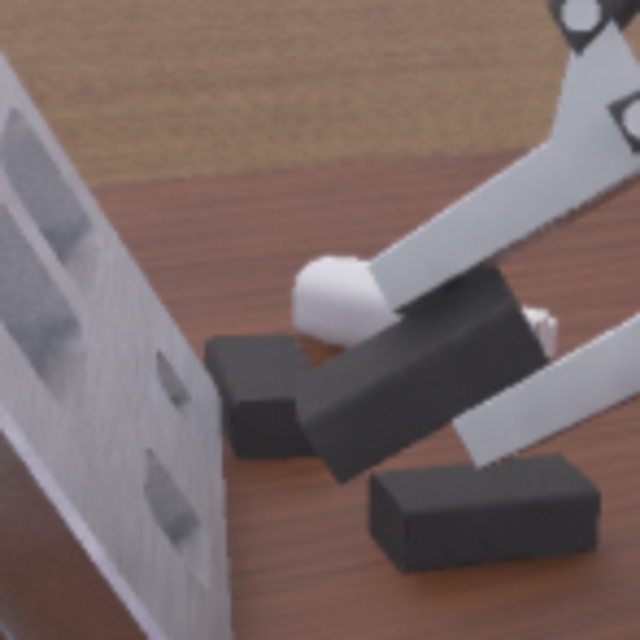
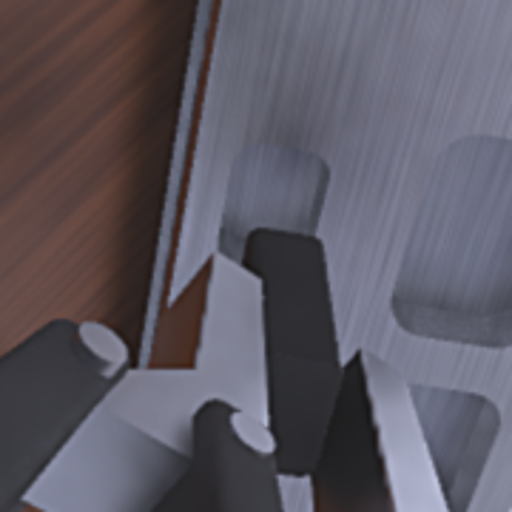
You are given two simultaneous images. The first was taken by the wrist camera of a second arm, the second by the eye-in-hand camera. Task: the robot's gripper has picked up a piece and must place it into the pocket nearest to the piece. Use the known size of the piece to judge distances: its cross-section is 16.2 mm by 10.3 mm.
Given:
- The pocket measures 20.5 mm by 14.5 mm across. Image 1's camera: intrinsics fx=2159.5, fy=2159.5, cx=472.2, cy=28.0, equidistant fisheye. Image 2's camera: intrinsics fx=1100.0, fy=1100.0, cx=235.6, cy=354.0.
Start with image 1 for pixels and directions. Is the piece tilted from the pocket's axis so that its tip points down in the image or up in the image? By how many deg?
0°

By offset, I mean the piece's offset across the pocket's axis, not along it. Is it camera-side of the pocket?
No.

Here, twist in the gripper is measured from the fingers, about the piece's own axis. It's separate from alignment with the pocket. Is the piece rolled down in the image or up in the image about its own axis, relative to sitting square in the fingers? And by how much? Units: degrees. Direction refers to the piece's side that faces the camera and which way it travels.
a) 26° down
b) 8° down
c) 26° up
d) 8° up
a
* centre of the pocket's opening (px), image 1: (176, 515)
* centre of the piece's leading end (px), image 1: (316, 432)
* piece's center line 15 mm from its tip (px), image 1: (419, 373)
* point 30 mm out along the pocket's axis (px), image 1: (380, 399)
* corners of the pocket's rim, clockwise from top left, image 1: (146, 439), (205, 525), (207, 595), (144, 504)
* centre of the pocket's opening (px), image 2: (272, 211)
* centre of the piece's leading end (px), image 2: (275, 285)
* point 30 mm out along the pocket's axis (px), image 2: (278, 314)
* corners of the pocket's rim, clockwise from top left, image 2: (237, 139), (335, 156), (305, 277), (212, 262)
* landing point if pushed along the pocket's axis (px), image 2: (271, 216)
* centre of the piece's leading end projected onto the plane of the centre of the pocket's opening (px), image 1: (175, 512)
